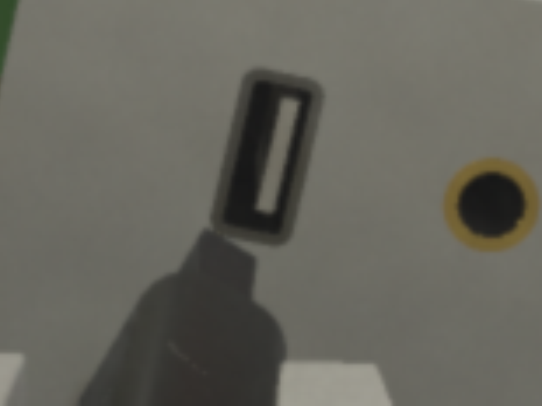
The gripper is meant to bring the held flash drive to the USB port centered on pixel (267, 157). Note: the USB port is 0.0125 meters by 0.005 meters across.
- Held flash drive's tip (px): [189, 311]
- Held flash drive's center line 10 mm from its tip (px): [175, 382]
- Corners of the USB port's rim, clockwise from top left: [254, 78], [313, 90], [280, 236], [220, 223]
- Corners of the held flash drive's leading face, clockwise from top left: [205, 224], [259, 257], [173, 398], [120, 366]
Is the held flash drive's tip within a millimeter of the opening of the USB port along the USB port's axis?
No
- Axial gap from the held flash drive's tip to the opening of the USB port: 17.7 mm
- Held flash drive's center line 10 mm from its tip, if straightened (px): [183, 389]
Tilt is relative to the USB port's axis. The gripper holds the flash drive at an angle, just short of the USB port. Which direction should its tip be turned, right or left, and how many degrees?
Left, 3 degrees
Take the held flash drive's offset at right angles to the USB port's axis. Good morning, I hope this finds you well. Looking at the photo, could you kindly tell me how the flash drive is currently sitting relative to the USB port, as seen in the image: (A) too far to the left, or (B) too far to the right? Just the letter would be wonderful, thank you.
A
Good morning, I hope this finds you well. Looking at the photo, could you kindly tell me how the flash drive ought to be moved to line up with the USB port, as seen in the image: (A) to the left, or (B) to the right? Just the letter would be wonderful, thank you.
B
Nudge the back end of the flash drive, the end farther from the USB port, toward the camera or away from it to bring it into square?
Away from it
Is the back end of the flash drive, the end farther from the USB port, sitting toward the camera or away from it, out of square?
Toward the camera
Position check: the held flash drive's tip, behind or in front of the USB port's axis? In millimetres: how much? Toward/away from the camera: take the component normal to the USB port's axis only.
Behind, 4.0 mm
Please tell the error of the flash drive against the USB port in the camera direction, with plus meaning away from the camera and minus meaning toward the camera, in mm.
+4.0 mm
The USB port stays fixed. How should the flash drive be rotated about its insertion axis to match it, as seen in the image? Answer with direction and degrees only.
counterclockwise 18 degrees
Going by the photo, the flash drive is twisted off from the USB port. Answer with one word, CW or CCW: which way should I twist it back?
CCW
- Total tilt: 4°
